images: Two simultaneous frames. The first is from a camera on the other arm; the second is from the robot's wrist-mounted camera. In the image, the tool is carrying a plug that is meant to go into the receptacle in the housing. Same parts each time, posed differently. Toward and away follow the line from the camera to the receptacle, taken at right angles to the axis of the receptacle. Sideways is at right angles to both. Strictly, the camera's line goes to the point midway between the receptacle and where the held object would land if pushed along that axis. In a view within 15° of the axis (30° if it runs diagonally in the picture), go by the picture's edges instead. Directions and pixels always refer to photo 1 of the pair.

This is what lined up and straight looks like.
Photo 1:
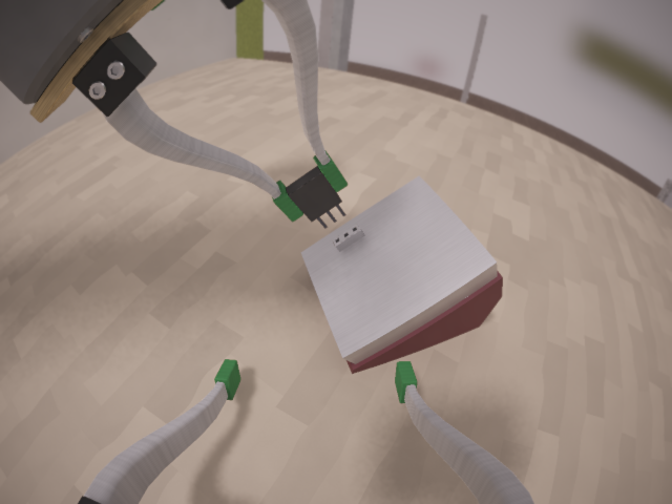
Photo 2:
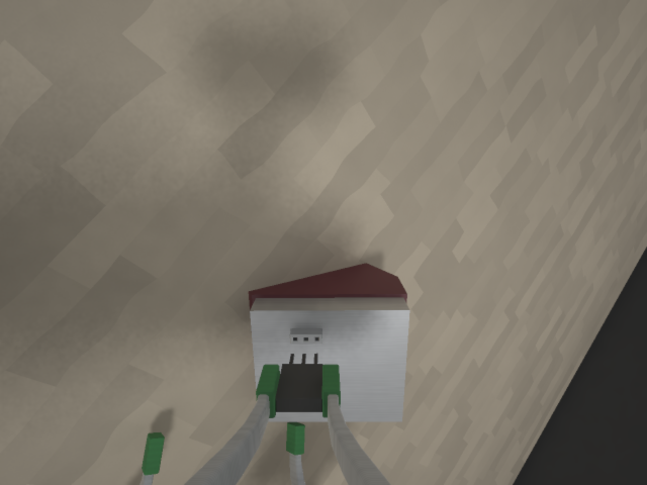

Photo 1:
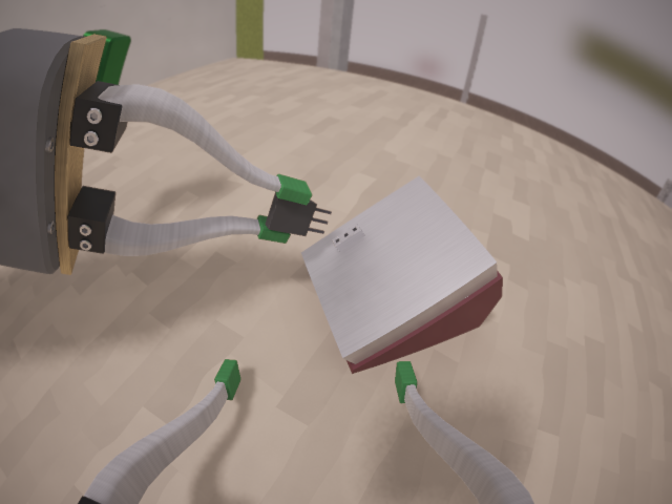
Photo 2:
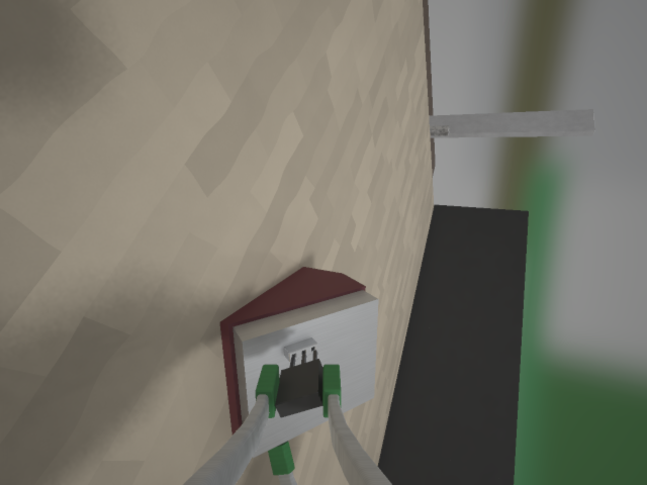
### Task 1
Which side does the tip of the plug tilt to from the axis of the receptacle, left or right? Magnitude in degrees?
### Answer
31 deg right

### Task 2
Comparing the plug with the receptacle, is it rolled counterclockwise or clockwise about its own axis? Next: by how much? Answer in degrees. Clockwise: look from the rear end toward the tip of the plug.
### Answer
19 deg counterclockwise

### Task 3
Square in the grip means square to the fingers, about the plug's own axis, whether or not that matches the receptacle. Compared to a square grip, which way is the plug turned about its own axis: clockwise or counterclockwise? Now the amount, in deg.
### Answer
19 deg counterclockwise

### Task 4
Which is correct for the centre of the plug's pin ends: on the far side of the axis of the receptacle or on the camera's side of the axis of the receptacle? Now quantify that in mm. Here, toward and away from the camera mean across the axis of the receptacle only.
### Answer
6.0 mm to the far side

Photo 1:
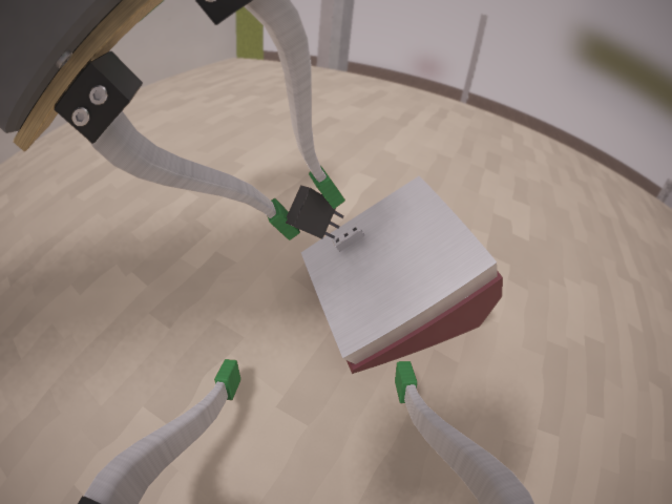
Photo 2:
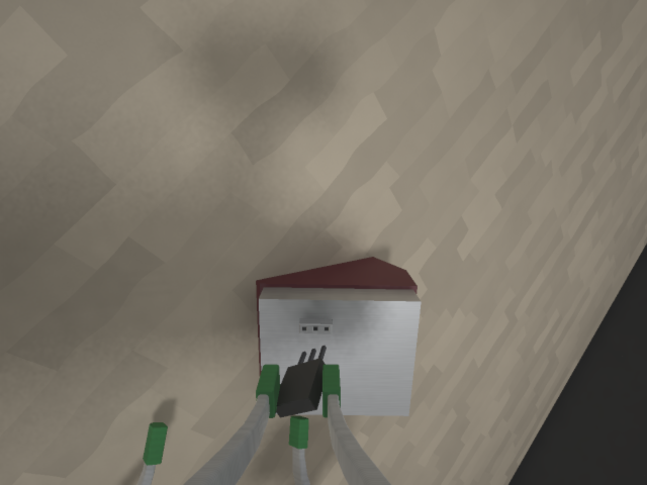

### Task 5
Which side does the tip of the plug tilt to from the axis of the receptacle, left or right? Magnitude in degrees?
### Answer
14 deg right

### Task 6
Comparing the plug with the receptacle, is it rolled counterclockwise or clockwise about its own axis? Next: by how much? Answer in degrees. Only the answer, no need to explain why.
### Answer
31 deg counterclockwise

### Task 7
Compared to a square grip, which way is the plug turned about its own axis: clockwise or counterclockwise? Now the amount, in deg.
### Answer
30 deg counterclockwise

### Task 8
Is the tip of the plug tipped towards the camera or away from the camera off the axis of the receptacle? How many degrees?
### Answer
9 deg away

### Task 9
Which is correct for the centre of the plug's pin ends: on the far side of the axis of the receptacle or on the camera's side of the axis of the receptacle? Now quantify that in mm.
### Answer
3.4 mm to the camera's side

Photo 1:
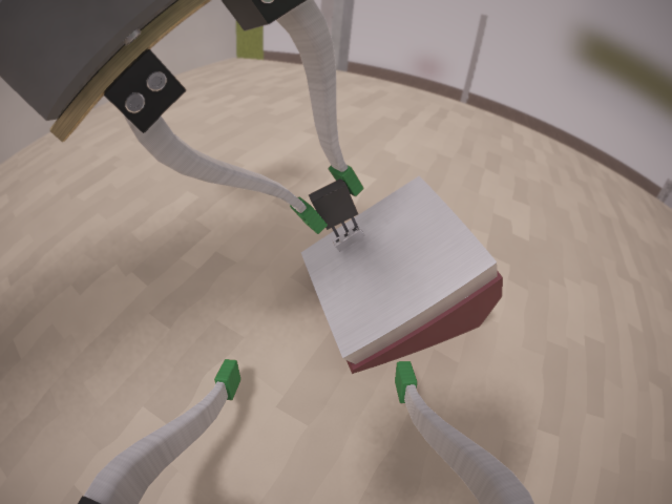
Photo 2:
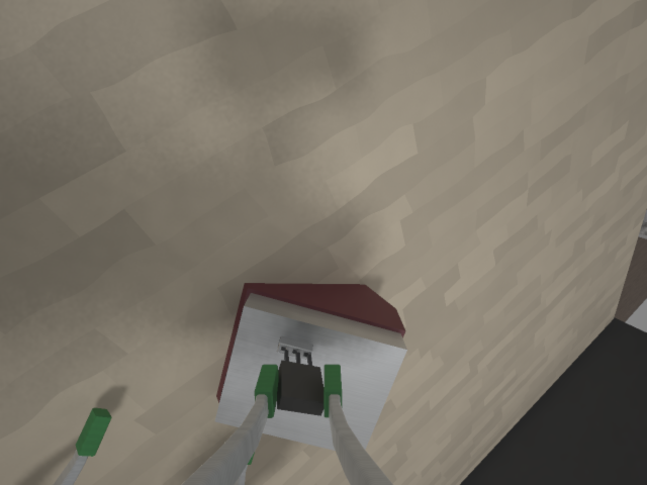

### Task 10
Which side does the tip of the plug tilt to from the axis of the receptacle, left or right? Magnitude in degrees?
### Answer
8 deg left

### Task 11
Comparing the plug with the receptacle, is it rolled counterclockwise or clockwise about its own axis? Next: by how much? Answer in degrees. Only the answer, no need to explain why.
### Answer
1 deg clockwise

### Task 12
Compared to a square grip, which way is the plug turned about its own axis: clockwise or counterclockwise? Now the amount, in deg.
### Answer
19 deg clockwise

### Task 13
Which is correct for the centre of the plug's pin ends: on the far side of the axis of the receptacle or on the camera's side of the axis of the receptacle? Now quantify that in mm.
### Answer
0.2 mm to the far side

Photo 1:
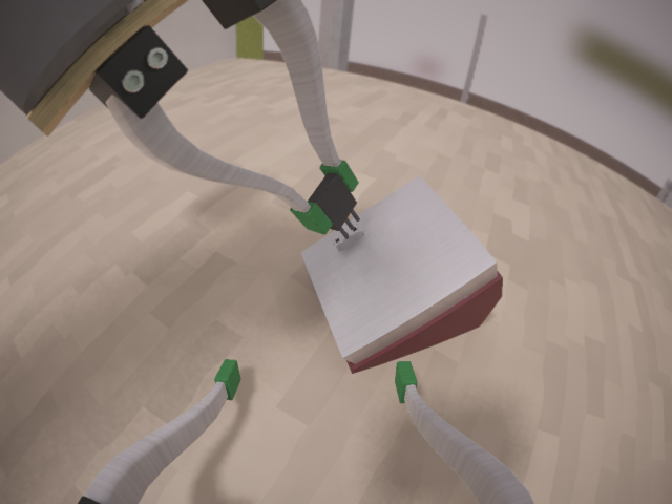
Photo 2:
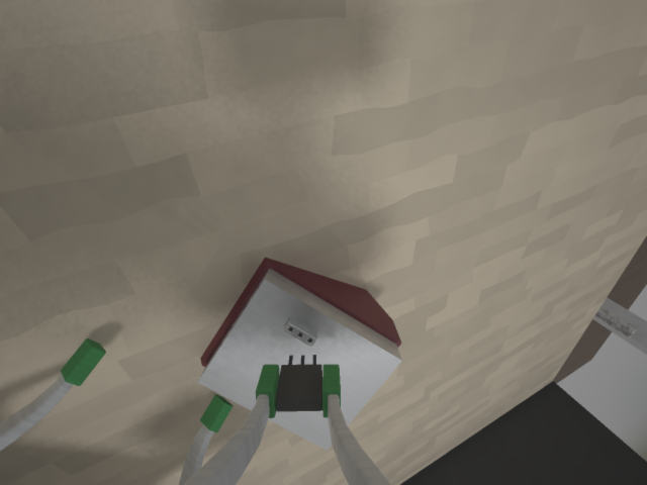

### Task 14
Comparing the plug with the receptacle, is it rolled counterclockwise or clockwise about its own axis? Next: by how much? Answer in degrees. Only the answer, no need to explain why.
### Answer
34 deg counterclockwise

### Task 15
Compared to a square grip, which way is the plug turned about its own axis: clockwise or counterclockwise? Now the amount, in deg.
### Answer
0 deg

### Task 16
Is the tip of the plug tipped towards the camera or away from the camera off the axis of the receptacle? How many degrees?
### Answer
3 deg towards

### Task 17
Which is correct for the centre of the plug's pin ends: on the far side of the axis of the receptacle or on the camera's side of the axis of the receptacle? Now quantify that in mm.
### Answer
5.2 mm to the camera's side
